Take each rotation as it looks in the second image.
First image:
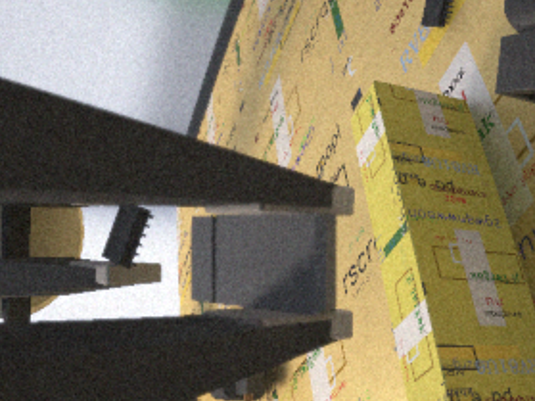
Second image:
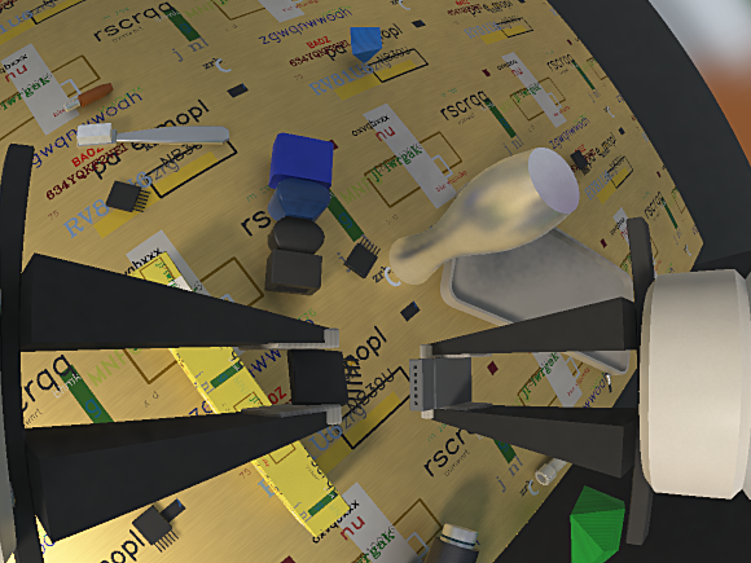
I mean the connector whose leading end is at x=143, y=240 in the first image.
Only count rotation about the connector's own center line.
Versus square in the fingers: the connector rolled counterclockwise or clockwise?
Counterclockwise
